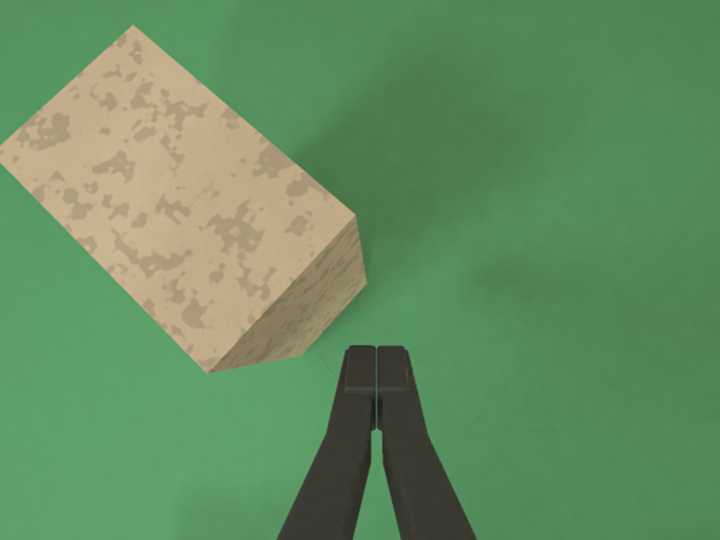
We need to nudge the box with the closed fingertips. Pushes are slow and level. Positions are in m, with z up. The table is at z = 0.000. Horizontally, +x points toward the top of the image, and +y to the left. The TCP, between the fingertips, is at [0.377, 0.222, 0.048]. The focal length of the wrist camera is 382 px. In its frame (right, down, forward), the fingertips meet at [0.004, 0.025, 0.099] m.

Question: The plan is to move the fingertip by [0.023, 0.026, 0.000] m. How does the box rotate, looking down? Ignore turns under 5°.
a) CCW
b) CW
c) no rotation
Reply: c
